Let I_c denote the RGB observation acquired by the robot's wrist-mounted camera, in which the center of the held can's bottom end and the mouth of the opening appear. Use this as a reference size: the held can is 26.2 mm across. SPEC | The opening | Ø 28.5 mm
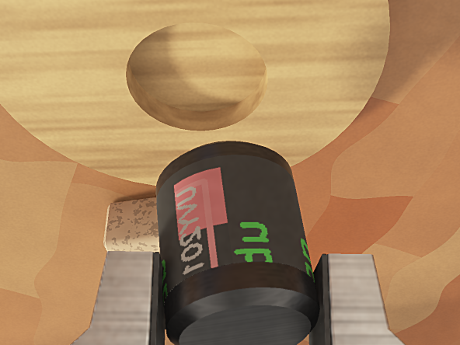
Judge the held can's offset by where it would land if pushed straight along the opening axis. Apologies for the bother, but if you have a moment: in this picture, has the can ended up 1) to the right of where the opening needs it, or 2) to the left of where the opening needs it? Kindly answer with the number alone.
1

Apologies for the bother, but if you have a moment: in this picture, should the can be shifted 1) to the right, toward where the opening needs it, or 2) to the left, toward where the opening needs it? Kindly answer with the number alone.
2

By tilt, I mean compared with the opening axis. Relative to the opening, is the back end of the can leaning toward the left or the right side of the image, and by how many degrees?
Toward the right side, 7 degrees

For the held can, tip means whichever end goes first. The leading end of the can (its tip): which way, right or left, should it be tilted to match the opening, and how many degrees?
Right, 7°

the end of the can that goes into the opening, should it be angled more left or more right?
right

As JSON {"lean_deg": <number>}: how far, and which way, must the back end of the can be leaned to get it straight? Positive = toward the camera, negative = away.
{"lean_deg": 2}

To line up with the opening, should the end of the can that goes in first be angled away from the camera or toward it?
away

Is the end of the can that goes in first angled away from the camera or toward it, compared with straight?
toward

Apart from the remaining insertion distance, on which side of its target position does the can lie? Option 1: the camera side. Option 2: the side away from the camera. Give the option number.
2

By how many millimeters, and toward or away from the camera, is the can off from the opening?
5.5 mm away from the camera.
